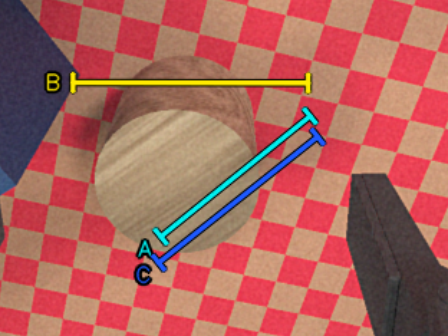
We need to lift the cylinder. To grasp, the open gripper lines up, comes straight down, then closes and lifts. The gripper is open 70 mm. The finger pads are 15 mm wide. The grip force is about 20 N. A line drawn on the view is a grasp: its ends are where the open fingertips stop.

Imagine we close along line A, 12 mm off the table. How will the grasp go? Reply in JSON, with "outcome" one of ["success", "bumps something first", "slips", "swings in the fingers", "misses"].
{"outcome": "slips"}
